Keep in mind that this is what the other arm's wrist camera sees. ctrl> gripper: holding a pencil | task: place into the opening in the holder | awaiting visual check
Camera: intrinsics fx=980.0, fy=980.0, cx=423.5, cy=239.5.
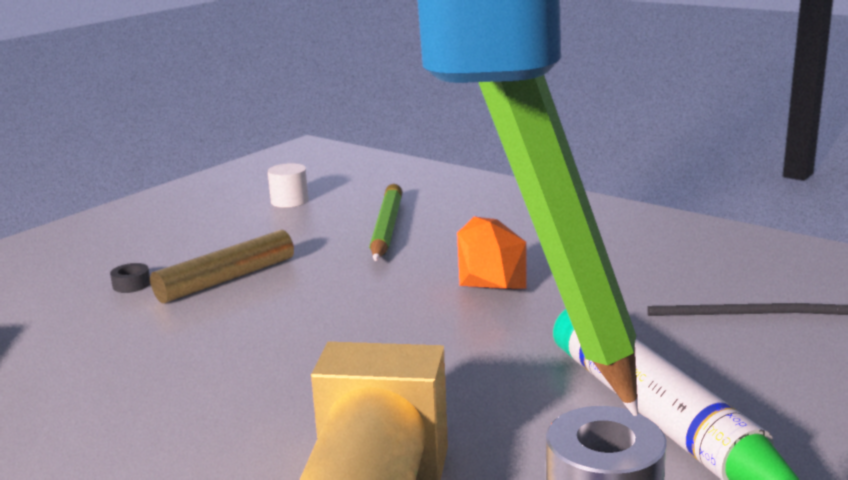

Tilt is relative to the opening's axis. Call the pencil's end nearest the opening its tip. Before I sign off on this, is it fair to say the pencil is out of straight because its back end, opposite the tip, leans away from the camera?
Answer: No
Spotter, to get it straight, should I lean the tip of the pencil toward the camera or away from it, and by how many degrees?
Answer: Toward the camera, 9°
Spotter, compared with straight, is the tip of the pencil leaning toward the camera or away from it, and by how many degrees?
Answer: Away from the camera, 9°
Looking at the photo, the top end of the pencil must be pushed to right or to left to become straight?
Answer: right
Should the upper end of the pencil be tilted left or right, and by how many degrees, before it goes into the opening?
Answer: Right, 18 degrees
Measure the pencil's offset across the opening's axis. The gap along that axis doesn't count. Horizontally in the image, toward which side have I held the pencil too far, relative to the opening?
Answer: The right.
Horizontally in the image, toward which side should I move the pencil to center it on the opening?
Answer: The left.
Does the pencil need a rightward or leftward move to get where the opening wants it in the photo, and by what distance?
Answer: Leftward, 4.9 mm
